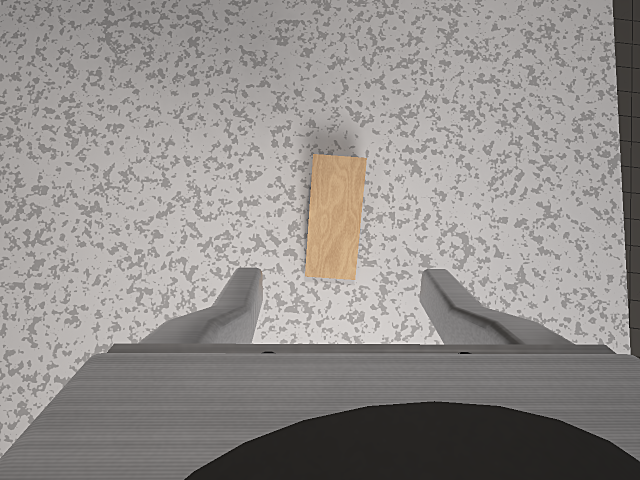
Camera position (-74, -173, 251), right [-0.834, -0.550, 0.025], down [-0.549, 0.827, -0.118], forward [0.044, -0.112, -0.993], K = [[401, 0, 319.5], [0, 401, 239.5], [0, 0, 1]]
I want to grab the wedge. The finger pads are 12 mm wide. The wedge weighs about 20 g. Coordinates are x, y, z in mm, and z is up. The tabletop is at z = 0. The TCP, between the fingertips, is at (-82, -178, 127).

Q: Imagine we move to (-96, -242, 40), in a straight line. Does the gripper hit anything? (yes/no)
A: no
